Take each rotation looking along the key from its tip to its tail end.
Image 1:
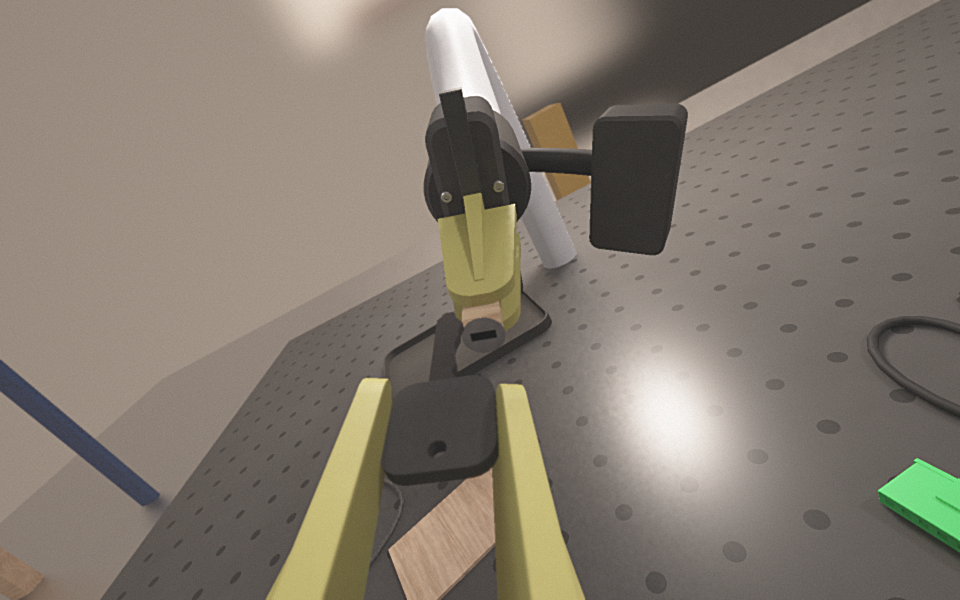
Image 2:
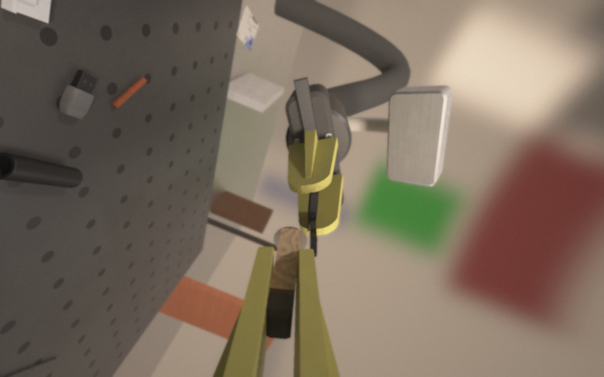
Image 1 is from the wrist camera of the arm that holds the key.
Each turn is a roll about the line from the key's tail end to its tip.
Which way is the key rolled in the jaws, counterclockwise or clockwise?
Clockwise
